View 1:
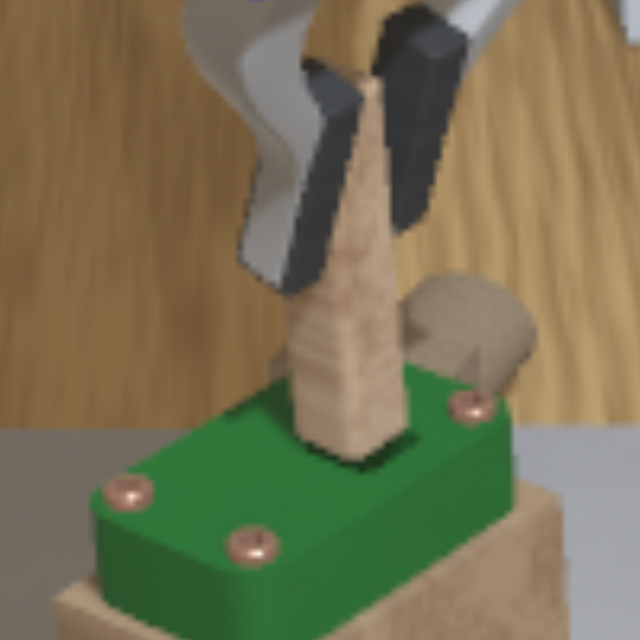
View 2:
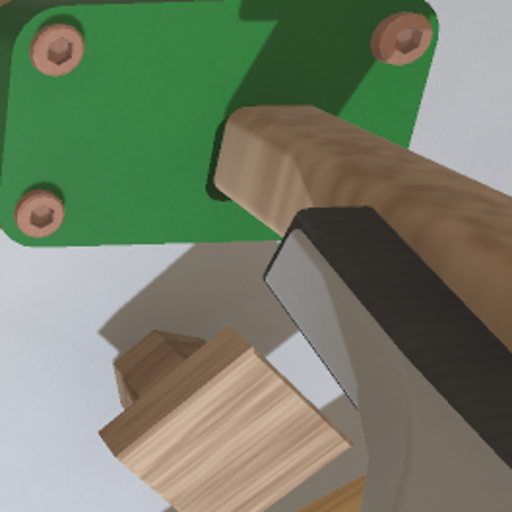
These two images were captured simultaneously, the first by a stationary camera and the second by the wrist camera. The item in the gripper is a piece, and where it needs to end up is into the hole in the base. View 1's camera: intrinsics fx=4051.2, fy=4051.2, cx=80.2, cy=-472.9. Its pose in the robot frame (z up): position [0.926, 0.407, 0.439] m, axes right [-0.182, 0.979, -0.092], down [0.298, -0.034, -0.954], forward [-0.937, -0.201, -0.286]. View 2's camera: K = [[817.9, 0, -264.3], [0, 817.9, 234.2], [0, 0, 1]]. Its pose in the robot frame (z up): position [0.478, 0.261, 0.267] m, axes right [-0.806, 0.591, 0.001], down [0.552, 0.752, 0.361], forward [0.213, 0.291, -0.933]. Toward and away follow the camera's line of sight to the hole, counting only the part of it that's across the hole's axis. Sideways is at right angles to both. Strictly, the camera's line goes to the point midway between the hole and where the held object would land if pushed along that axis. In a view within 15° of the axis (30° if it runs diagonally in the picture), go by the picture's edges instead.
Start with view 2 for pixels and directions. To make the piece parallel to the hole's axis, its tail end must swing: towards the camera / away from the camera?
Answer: away
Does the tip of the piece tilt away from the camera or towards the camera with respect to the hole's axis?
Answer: away
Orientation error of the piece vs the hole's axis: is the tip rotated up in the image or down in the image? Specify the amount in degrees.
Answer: 4° up
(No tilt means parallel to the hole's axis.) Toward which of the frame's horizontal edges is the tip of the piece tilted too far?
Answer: Toward the top edge
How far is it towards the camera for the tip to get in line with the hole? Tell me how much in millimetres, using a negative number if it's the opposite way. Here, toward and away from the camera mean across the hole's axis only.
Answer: -0.7
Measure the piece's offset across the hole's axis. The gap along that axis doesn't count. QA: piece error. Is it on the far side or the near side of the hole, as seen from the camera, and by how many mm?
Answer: Near side, 0.7 mm
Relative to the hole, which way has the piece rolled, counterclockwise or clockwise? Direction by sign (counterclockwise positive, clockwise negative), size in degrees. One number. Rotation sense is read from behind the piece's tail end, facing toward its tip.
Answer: 0
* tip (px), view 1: (351,431)
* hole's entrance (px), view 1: (361,443)
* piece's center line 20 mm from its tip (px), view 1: (341,305)
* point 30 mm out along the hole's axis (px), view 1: (345,244)
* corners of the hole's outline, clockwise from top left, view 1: (296,448), (357,410), (426,437), (365,476)
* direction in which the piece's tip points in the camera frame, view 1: [0.10, 0.93, 0.36]
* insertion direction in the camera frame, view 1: [0.09, 0.95, 0.29]
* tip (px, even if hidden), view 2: (264,148)
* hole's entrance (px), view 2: (256,157)
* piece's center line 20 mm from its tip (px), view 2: (357,203)
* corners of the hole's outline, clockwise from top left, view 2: (218,114), (311,111), (292,199), (202,201)
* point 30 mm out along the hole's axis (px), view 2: (427,236)
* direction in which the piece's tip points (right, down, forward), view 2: [0.06, -0.41, 0.91]
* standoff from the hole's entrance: 1.3 mm
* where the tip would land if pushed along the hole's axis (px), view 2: (258,146)
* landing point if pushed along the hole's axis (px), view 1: (352,439)
